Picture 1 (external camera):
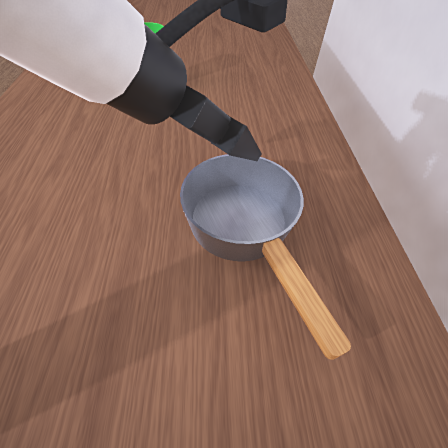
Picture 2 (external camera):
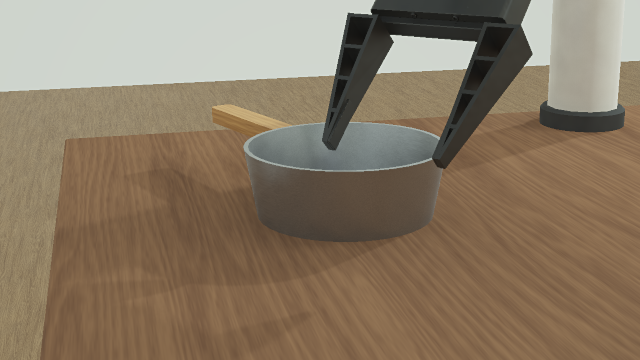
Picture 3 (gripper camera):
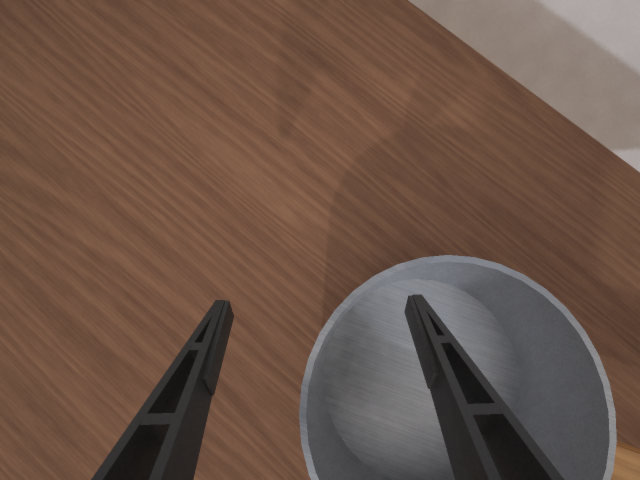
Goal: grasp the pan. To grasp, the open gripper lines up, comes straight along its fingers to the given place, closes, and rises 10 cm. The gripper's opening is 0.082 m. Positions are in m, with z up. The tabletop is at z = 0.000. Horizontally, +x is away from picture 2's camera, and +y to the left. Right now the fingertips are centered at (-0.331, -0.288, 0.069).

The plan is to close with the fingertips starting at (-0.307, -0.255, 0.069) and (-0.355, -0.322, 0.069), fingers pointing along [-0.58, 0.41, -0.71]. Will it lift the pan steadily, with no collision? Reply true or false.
false
